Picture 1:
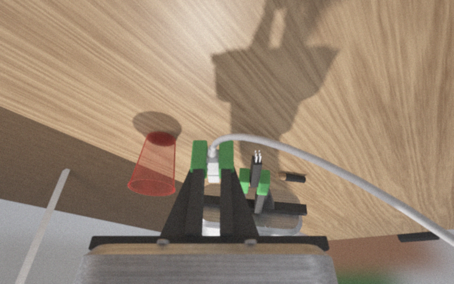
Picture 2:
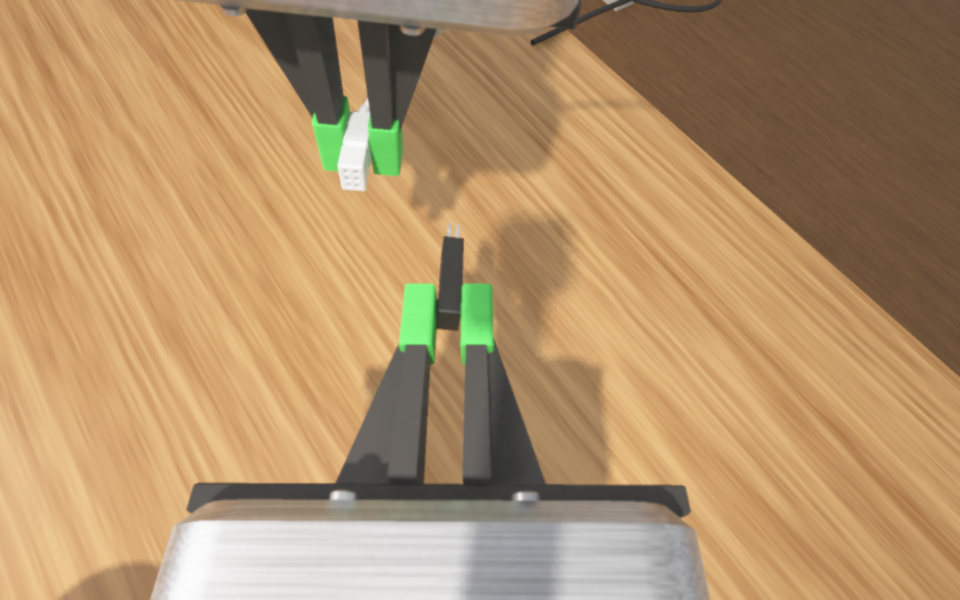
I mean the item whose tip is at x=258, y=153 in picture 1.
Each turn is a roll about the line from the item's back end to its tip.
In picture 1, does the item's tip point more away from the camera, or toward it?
toward

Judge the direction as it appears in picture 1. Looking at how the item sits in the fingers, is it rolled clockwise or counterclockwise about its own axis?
counterclockwise

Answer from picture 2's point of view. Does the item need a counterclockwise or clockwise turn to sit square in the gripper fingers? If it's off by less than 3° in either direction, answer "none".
counterclockwise

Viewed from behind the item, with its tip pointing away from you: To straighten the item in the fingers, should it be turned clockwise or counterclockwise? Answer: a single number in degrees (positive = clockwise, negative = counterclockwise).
-9
